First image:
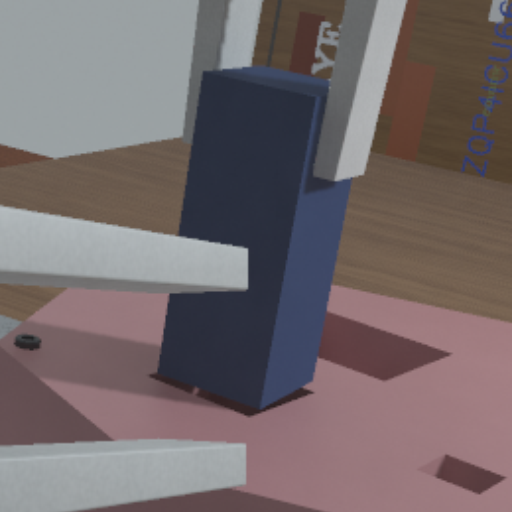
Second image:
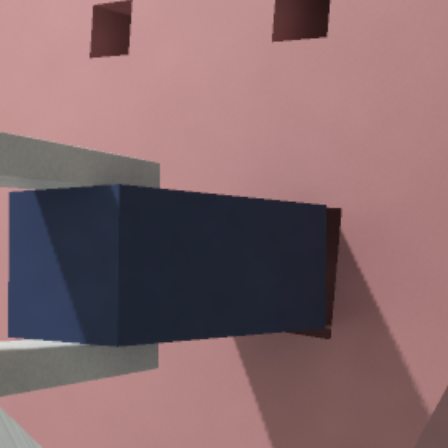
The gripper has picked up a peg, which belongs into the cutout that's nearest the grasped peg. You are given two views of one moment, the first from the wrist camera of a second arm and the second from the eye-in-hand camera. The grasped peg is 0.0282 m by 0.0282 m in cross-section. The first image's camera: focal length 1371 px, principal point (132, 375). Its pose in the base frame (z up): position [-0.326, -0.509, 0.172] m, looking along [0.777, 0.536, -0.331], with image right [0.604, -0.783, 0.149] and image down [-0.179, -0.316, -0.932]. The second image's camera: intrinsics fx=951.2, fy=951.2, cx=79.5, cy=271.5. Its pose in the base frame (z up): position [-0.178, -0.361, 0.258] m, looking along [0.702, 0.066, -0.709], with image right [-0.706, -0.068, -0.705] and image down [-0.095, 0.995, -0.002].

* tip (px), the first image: (236, 377)
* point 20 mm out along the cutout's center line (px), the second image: (230, 267)
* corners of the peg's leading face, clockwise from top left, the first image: (157, 373), (214, 348), (312, 381), (259, 409)
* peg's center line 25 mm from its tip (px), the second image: (211, 266)
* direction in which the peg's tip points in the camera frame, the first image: [-0.13, 0.93, 0.35]
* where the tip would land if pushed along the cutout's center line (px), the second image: (276, 266)
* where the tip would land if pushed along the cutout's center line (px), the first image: (234, 383)
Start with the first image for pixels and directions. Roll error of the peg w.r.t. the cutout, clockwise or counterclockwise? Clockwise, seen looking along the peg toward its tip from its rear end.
counterclockwise
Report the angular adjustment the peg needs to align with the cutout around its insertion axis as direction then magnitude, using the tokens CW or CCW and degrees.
CW 5
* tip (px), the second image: (272, 266)
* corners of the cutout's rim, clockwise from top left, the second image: (233, 202), (341, 208), (330, 339), (223, 322)
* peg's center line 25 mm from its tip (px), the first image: (252, 279)
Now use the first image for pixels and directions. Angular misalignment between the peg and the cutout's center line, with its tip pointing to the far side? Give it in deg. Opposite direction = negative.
1
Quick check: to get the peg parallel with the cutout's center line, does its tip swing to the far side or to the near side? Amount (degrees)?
near side, 1°
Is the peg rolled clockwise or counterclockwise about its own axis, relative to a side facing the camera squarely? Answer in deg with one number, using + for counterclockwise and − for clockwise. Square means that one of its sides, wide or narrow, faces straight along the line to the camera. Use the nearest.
-26
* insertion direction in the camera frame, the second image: [0.71, 0.00, 0.71]
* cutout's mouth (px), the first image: (231, 384)
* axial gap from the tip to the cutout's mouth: 1.7 mm
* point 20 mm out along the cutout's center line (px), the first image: (246, 306)
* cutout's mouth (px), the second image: (279, 268)
